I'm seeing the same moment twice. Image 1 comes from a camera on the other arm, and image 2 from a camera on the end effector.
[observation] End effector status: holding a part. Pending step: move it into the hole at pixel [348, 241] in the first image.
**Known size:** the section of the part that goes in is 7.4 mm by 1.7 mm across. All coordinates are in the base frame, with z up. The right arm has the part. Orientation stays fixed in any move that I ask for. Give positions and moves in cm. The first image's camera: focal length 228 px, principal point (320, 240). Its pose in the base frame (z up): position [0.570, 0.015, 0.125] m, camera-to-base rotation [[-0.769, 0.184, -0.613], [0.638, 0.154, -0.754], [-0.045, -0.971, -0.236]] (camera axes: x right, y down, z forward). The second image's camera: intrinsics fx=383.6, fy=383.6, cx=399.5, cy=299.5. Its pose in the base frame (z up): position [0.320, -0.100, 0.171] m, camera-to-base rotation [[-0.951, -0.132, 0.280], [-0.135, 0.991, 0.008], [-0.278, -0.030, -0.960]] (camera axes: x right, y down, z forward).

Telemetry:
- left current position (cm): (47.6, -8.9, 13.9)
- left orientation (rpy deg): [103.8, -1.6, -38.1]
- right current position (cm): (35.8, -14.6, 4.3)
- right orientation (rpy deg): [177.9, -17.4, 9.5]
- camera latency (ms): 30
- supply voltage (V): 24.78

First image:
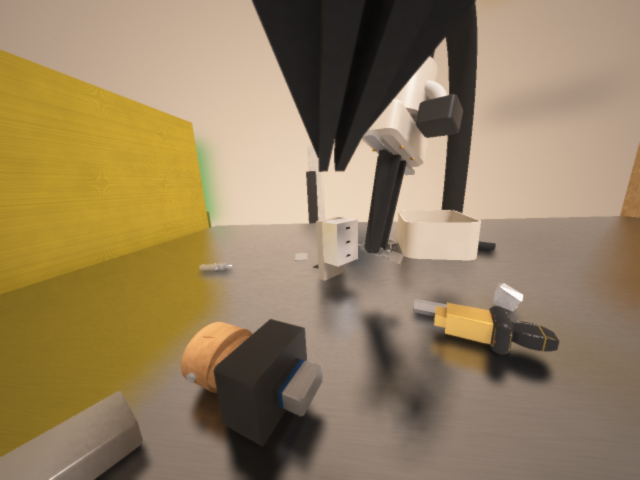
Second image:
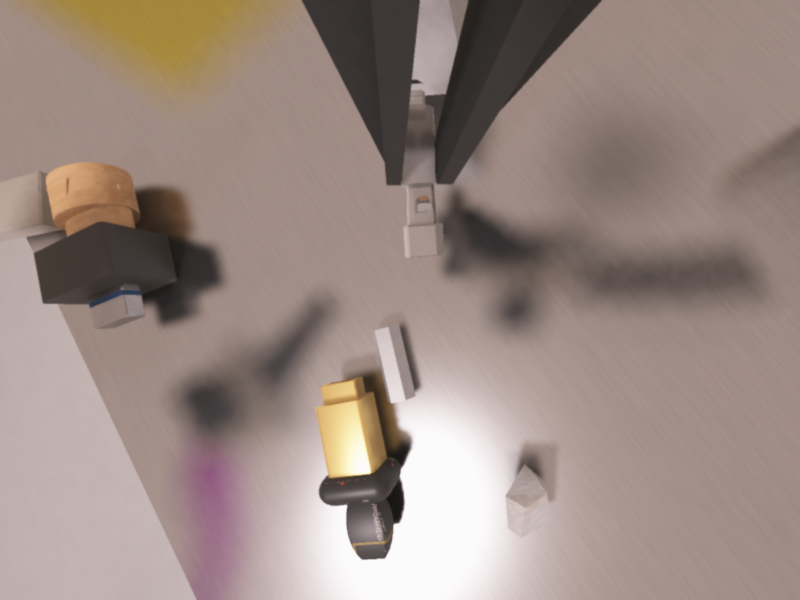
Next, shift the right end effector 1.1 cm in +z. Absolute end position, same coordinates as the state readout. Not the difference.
(35.8, -14.6, 5.4)
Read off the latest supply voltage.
24.78 V
